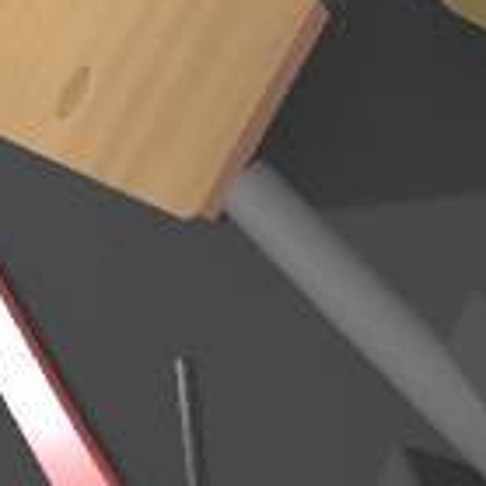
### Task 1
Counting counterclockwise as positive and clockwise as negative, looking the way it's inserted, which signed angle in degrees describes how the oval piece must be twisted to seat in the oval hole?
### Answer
-13°

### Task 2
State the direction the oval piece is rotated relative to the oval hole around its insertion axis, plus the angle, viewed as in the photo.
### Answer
counterclockwise, 13°

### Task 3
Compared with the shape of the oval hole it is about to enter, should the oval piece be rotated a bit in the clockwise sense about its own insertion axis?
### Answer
Yes

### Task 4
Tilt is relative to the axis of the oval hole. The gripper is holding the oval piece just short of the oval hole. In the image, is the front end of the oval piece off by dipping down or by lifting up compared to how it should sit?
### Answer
up
